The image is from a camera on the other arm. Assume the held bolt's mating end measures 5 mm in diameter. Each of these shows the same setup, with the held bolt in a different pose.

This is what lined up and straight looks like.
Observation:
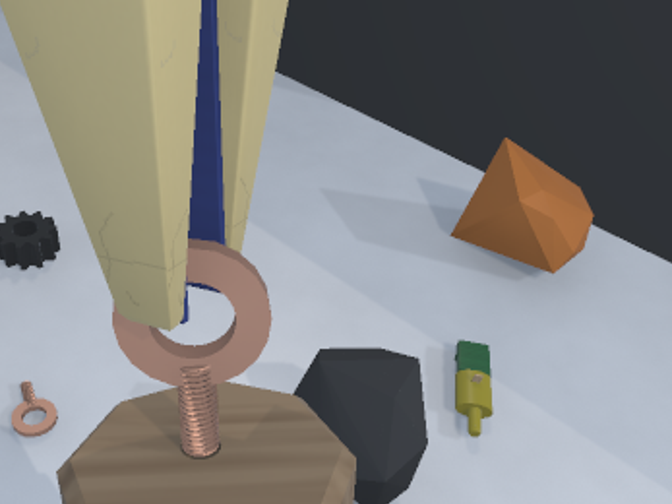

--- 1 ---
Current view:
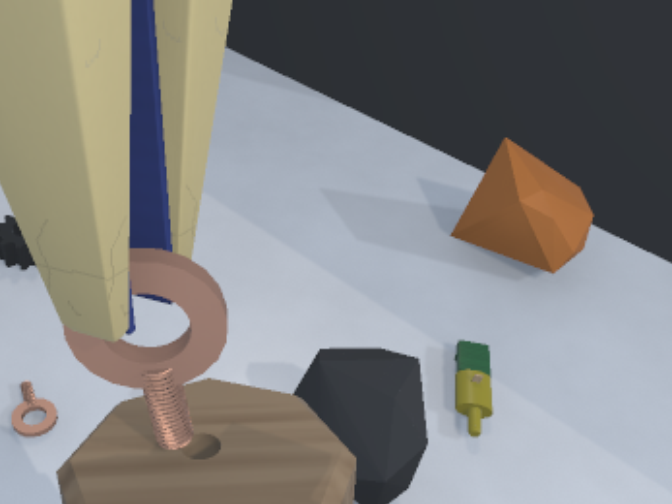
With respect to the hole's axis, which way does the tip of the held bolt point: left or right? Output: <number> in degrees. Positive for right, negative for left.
6
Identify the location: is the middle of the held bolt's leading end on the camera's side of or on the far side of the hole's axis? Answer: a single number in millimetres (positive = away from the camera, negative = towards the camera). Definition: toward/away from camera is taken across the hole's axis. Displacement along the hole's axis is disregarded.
1.2
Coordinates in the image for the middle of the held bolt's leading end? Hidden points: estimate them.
[175, 436]
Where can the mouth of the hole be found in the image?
[201, 446]
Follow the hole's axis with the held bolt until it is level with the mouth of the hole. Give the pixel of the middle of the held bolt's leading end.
[175, 442]
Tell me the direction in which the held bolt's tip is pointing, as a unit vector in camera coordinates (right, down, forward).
[0.09, 0.79, 0.61]

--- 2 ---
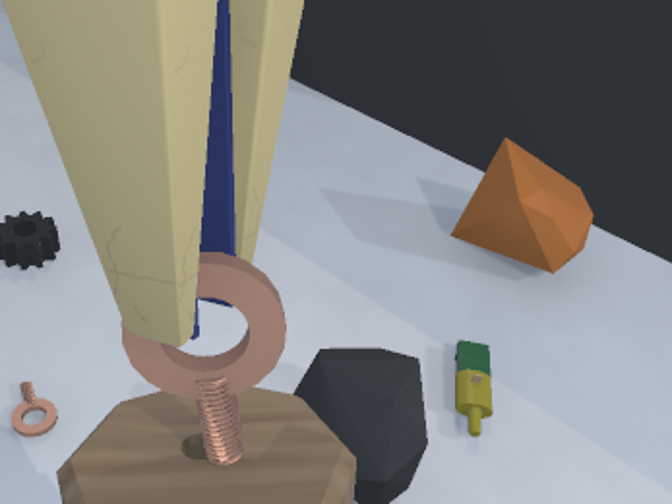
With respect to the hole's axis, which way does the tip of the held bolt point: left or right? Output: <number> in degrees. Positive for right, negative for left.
5
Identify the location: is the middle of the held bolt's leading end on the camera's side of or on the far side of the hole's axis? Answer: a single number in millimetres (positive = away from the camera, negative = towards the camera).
-2.0
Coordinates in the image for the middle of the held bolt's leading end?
[225, 452]
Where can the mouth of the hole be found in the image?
[201, 446]
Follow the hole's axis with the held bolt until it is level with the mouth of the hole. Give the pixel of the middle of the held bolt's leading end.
[225, 454]
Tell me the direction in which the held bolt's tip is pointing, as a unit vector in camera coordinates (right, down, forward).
[0.09, 0.83, 0.54]

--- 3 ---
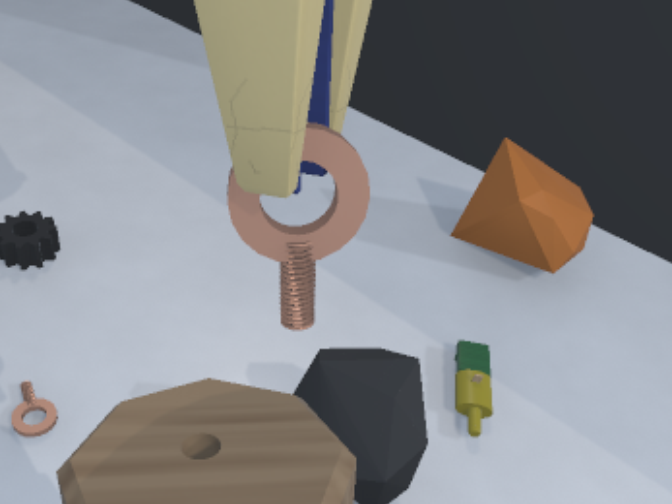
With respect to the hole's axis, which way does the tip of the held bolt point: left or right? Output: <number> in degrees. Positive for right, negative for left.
1
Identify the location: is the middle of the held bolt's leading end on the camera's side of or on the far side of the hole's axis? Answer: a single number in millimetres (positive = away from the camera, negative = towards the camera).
15.2
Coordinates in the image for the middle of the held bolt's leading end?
[297, 322]
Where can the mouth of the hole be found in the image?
[201, 446]
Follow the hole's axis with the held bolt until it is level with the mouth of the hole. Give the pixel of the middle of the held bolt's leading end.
[296, 378]
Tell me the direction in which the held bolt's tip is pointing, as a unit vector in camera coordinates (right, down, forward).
[0.02, 0.86, 0.50]

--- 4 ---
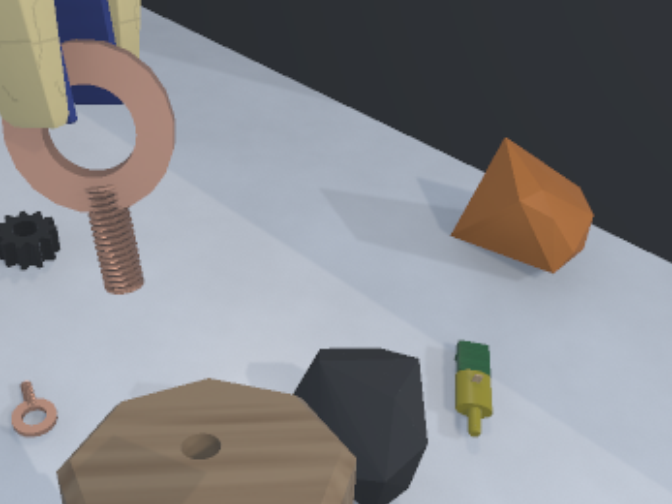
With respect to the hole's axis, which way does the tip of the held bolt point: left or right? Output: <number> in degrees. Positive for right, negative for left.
5
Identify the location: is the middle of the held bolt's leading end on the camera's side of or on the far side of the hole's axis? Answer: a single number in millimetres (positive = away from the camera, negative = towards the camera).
6.7
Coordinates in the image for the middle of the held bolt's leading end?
[124, 286]
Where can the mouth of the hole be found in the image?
[201, 446]
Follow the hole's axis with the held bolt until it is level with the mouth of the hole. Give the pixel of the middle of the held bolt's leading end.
[140, 421]
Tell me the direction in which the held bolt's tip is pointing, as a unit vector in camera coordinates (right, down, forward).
[0.10, 0.88, 0.47]

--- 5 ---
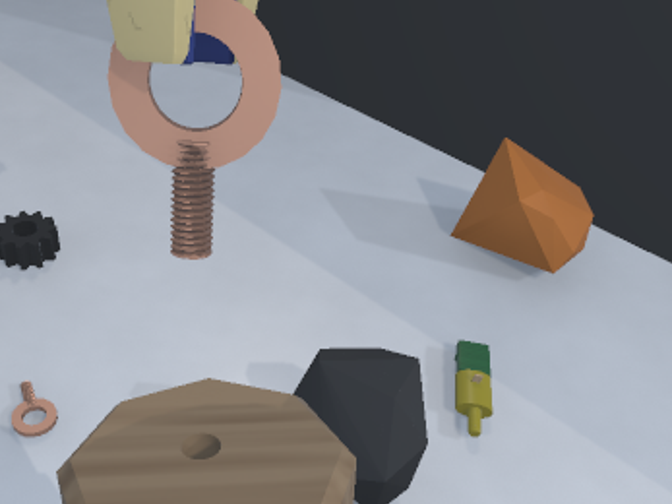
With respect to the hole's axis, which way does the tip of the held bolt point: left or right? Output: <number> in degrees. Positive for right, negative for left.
-5
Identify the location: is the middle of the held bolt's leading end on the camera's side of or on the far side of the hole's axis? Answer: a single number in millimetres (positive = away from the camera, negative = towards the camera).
4.0
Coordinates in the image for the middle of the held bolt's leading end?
[191, 253]
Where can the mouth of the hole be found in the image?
[201, 446]
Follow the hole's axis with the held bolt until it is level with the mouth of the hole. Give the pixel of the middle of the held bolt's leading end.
[201, 426]
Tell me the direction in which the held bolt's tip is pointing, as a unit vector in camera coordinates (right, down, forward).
[-0.06, 0.93, 0.37]

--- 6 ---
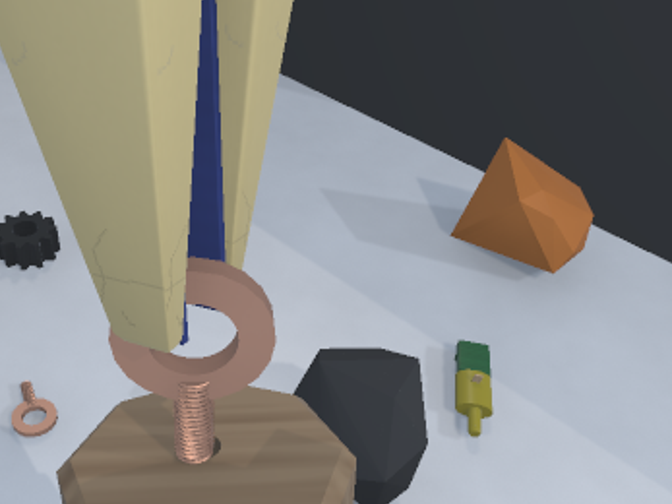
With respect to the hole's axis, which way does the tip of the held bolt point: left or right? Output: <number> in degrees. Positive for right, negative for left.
-2
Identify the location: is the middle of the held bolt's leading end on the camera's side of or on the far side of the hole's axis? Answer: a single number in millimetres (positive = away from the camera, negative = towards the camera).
-1.3
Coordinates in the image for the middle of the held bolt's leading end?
[194, 450]
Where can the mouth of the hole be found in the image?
[201, 446]
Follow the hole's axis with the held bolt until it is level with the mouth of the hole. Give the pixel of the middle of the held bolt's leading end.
[194, 453]
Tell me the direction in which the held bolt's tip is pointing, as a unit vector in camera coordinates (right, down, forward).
[-0.05, 0.80, 0.60]

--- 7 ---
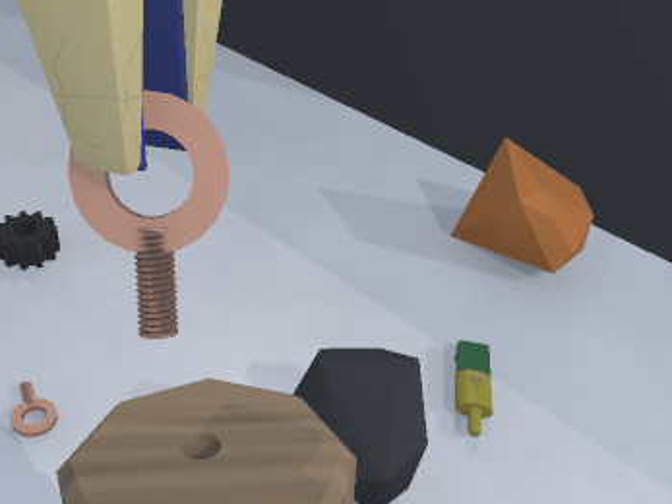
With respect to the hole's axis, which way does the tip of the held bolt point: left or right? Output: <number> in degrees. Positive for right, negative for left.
-2
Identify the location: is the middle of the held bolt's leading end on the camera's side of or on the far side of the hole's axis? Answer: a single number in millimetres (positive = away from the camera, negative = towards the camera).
2.9
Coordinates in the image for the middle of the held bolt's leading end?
[158, 334]
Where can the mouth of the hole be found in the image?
[201, 446]
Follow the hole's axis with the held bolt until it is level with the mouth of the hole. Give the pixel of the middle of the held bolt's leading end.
[167, 435]
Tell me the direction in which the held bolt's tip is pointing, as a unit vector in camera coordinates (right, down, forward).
[0.01, 0.97, 0.23]
